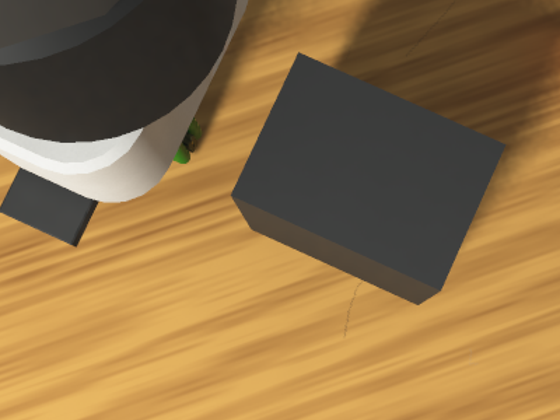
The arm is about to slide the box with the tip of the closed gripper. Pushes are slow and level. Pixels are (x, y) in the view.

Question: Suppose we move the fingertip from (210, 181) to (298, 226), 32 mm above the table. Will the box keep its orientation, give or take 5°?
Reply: No
